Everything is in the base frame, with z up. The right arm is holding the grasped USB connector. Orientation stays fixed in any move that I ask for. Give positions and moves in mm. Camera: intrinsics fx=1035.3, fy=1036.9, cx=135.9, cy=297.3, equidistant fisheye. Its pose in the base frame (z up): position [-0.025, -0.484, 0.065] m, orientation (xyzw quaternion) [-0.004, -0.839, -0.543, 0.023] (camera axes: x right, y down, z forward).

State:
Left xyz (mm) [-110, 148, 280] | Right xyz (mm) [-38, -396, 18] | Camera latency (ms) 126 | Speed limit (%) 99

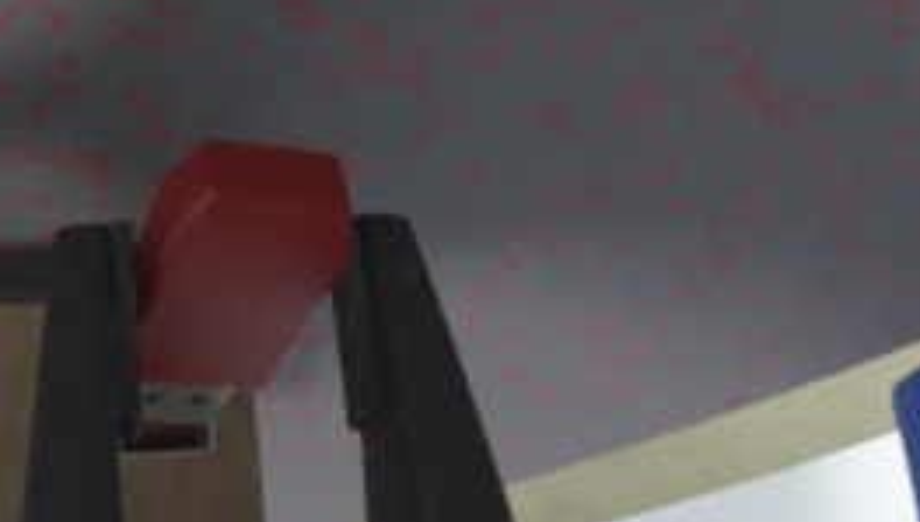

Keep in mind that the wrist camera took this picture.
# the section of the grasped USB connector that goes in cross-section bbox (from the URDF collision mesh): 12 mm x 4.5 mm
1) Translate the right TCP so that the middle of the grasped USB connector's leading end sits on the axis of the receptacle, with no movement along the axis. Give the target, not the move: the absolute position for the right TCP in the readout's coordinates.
[-38, -396, 19]

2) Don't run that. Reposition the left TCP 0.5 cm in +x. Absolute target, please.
[-105, 148, 280]
